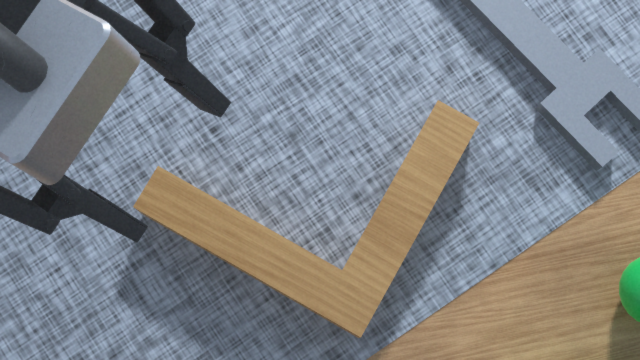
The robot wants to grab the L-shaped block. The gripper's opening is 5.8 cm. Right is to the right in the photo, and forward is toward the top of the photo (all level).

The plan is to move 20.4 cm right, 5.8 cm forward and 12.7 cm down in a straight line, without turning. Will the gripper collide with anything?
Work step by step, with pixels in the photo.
Path of the gripper's tip: [175, 166] to [552, 109]
Height above the table: 17.4 cm to 4.7 cm
Nothing is in the way.
Answer: No
